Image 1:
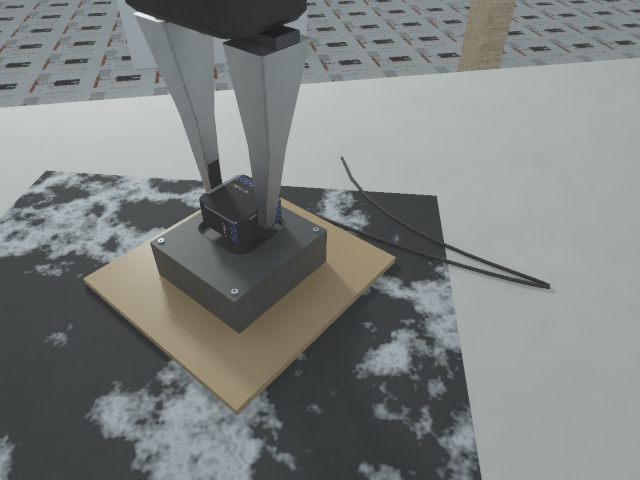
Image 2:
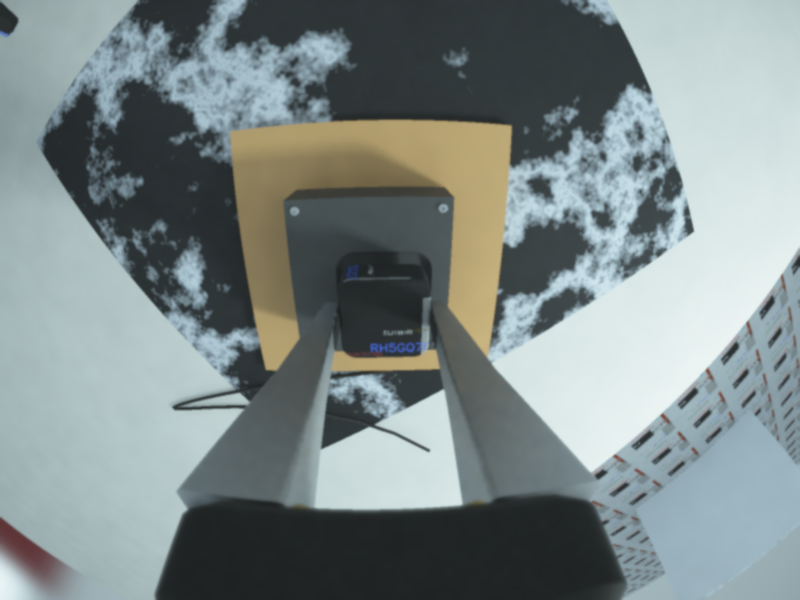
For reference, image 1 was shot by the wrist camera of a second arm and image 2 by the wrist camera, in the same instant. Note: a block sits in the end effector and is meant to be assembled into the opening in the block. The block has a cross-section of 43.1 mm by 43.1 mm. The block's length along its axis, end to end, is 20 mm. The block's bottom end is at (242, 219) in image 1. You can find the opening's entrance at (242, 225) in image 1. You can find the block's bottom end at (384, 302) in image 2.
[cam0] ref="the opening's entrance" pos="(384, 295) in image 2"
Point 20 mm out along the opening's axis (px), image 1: (239, 202)
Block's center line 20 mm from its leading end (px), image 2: (384, 321)
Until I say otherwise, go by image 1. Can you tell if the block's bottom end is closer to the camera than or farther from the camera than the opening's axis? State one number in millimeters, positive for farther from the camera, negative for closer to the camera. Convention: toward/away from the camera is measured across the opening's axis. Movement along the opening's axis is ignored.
0.8
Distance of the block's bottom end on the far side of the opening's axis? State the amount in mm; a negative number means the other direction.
0.8
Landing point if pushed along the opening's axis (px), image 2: (384, 298)
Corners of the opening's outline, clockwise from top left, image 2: (338, 256), (428, 254), (425, 331), (344, 333)
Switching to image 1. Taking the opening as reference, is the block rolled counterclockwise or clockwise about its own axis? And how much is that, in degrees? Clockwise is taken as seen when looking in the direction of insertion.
0.0 degrees
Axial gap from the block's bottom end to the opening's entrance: 4.8 mm
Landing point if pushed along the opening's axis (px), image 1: (243, 224)
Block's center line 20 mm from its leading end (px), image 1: (240, 196)
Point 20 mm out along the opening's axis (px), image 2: (384, 314)
